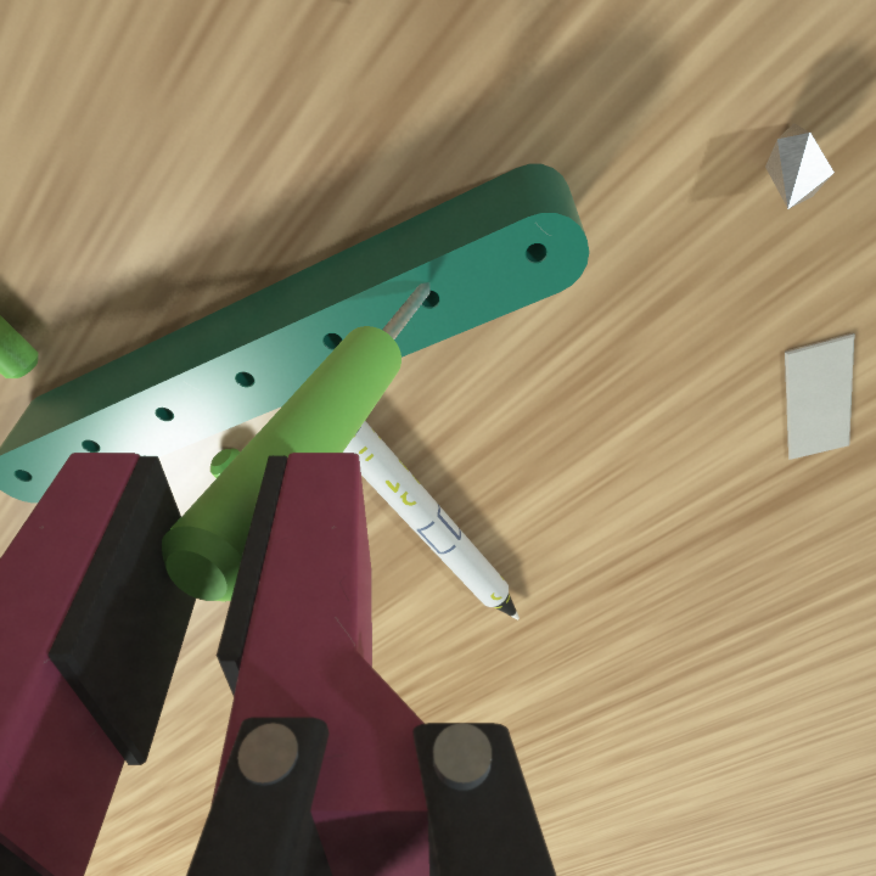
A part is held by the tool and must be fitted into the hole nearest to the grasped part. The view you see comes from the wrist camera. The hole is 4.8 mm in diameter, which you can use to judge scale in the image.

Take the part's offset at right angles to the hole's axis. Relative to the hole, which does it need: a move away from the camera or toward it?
away
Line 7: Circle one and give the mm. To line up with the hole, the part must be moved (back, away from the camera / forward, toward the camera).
Back, away from the camera, 5 mm
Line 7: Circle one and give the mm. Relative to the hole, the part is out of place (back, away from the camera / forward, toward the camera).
Forward, toward the camera, 5 mm
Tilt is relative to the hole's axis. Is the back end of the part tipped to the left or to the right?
left
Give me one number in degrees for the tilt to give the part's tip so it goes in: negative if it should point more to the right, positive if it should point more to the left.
+15°
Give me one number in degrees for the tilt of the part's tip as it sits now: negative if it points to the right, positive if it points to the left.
-15°
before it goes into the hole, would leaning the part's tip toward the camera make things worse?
no
